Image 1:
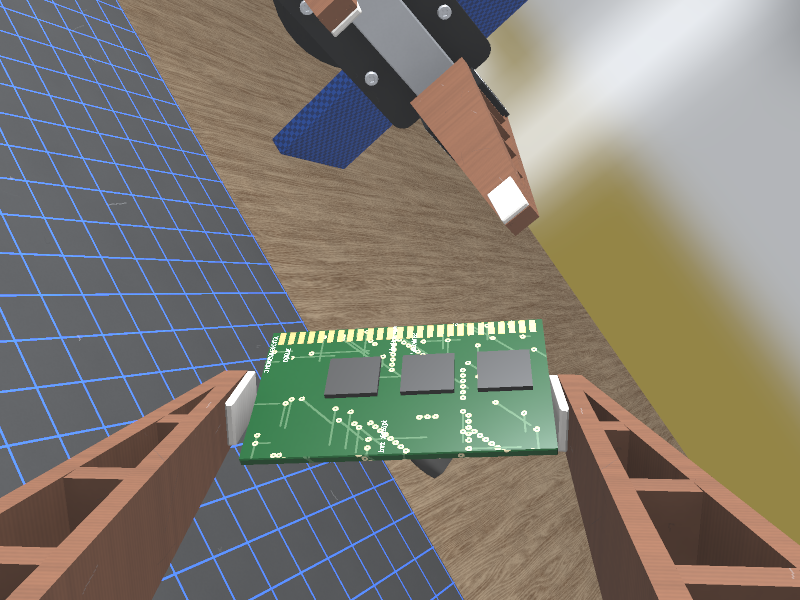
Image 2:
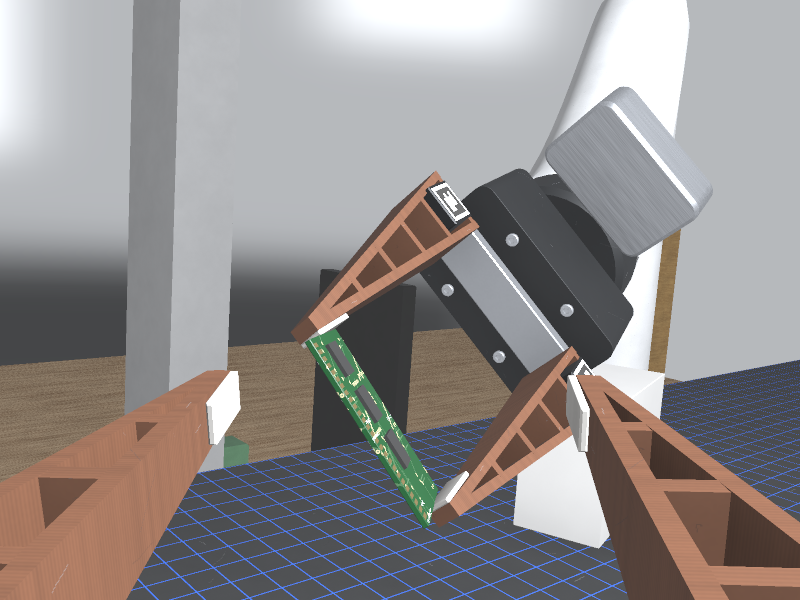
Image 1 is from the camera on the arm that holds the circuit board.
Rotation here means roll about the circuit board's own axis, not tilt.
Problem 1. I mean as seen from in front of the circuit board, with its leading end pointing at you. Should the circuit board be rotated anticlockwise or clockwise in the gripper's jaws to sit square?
anticlockwise
